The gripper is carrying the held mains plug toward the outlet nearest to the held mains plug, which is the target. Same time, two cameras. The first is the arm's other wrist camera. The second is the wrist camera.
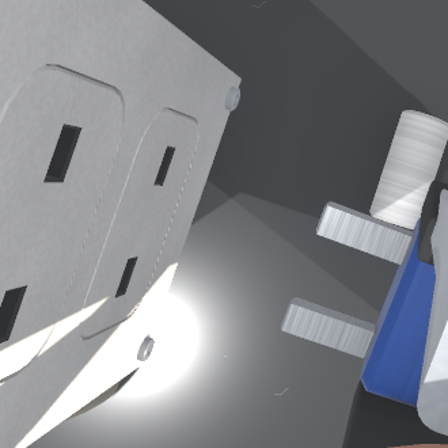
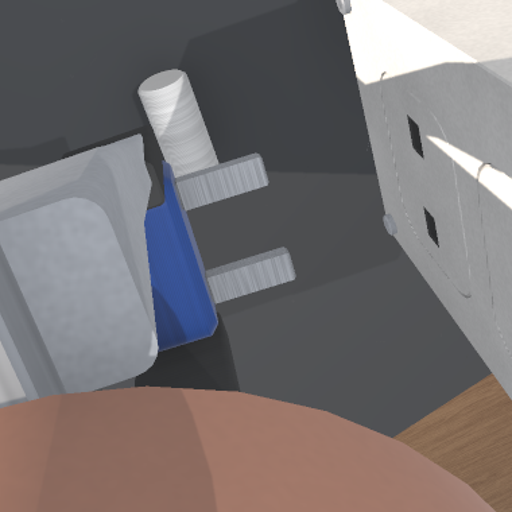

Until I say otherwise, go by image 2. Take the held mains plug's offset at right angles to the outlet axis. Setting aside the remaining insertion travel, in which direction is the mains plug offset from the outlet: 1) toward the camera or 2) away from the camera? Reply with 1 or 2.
2
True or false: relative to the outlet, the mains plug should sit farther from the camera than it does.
False
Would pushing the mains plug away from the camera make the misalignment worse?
Yes
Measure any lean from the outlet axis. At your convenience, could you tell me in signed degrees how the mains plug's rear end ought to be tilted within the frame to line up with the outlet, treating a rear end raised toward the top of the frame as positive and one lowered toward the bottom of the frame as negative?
-1.6°
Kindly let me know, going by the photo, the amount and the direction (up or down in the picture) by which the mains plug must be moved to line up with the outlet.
Down, 3.4 mm
